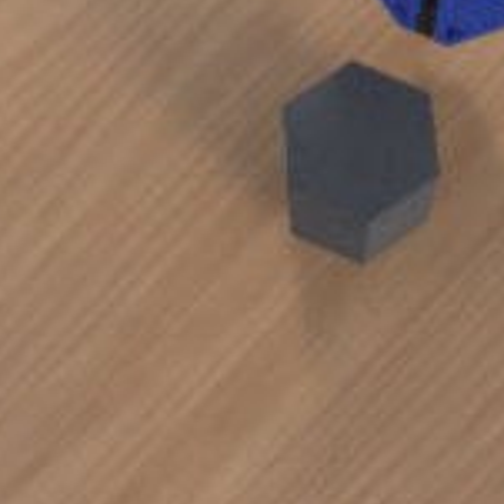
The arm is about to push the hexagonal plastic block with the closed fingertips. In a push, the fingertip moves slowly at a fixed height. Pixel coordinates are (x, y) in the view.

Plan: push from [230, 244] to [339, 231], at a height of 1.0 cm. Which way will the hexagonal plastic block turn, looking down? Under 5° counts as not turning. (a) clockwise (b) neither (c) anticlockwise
c
